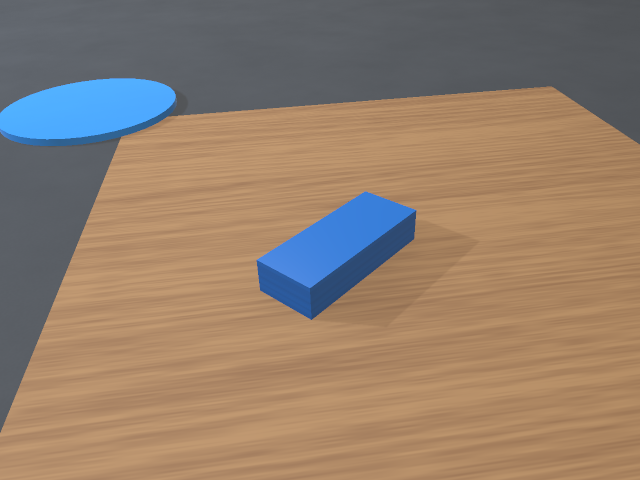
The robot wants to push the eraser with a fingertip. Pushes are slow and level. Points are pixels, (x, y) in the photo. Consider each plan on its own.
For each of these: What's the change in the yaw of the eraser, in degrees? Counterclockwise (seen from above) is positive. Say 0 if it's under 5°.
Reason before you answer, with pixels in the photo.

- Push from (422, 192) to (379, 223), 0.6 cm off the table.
Center of mass: (341, 248)
The line of the push goes through the center of mass.
That leaves almost no lever to turn it.
Answer: 0

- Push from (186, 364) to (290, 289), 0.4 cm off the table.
Center of mass: (341, 248)
The line of the push goes through the center of mass.
That leaves almost no lever to turn it.
Answer: 0

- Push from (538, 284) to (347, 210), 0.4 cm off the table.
Center of mass: (341, 248)
Looking along the push, its line passes 2.5 cm right of the center of mass.
Pushing on the right turns it counterclockwise.
Answer: 52
